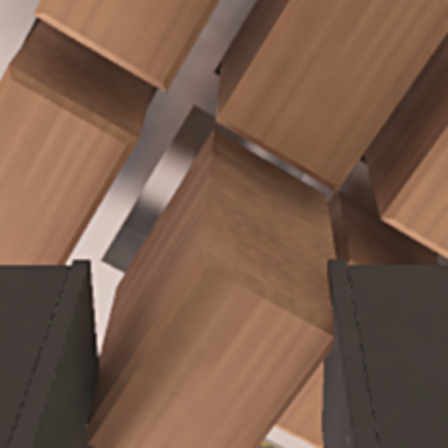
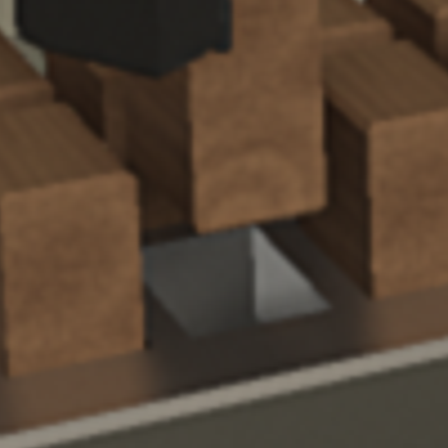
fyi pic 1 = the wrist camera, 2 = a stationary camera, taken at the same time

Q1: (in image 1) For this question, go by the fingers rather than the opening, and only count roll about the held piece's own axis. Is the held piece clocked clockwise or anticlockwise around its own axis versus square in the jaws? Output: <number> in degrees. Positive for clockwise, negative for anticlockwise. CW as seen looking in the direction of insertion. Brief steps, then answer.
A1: Across its leading end, its midline runs from (170, 211) to (265, 264)
Square in the fingers, that would run from (163, 238) to (274, 238)
So it's rolled about 32° clockwise
Final answer: 32

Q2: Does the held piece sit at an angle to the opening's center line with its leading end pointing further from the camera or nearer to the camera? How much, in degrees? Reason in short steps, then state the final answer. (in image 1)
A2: If it were straight, the held piece would be seen about 24° from end-on
It's seen about 24° from end-on
Its back end leans 24 - 24 = 0°
Final answer: 0°

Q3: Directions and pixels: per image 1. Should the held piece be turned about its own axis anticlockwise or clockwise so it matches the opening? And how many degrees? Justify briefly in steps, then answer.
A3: Across its leading end, its midline runs from (170, 211) to (265, 264)
Matched to the opening, that would run from (170, 211) to (265, 264)
So it's rolled about 0°
Final answer: 0°

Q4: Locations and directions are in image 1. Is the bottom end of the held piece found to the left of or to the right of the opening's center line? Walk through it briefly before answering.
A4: Leading end at (218, 238), opening at (201, 216)
Gap along the axis ≈ 10.4 mm
Pushed straight in, it lands at (220, 206)
Its miss has a component of 18.8 px to the right
Scale that way ≈ 7.42 px/mm
Offset = 18.8 / 7.42 = 2.5 mm
Final answer: right

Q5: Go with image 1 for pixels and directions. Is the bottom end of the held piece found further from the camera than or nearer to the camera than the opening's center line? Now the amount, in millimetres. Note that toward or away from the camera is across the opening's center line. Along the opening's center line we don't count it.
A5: 1.7 mm nearer

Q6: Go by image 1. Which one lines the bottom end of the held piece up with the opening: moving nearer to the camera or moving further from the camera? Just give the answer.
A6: further

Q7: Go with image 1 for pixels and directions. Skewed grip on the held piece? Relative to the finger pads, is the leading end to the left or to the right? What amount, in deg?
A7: 0°
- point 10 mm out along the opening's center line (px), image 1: (197, 247)
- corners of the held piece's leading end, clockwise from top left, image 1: (216, 136), (314, 193), (220, 331), (126, 281)
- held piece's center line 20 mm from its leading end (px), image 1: (213, 313)
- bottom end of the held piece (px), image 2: (224, 187)
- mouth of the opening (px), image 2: (223, 279)
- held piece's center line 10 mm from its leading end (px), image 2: (221, 108)
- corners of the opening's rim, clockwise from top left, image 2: (119, 252), (252, 225), (332, 308), (192, 338)
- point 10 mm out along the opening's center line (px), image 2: (220, 201)
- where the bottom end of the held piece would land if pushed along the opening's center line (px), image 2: (227, 268)
